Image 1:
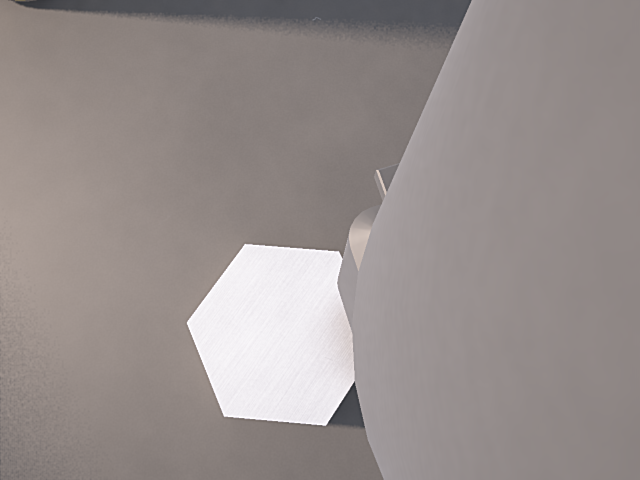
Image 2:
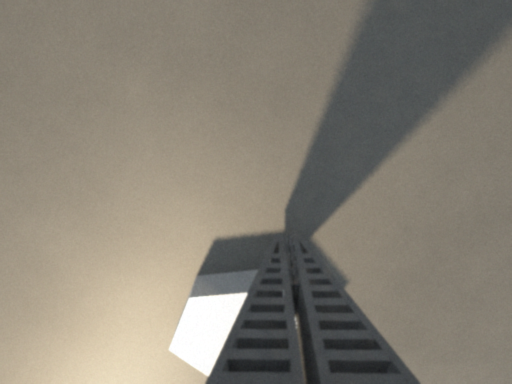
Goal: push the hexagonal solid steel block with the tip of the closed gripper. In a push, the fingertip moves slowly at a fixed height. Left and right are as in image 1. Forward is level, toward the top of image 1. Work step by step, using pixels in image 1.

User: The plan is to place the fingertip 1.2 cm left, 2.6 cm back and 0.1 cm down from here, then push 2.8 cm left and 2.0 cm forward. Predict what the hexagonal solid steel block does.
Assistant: Center of mass: (285, 330)
Path: (388, 405) to (315, 352)
The line of the push goes through the center of mass.
That leaves almost no lever to turn it.
Answer: It slides along with almost no turn.
